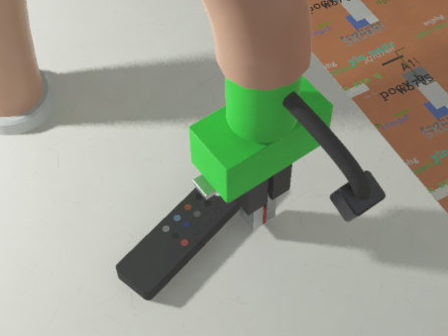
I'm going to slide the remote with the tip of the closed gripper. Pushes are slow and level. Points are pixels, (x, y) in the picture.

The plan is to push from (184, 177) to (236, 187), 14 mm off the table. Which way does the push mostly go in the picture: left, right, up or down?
right

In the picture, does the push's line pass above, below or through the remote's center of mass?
Above it

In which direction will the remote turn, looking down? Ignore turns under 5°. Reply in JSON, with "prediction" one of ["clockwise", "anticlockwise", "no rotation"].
{"prediction": "clockwise"}
